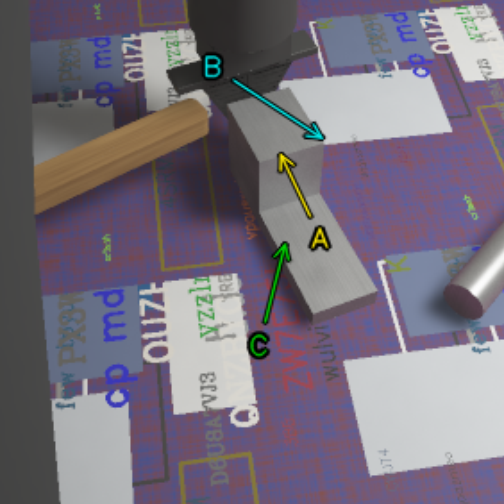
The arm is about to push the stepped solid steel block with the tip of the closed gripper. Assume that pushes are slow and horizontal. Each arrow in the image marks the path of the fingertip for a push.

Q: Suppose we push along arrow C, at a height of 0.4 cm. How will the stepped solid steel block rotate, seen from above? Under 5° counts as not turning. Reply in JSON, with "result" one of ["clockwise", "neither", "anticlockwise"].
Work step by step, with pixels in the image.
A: The push goes from (265, 322) to (285, 244).
In the image, it goes mostly up.
The center of mass is at (284, 181). Projected to the push's height, it's at (283, 201).
The push's line passes right of the center of mass.
Pushing up, right of the center of mass, turns it counterclockwise.
Answer: {"result": "anticlockwise"}
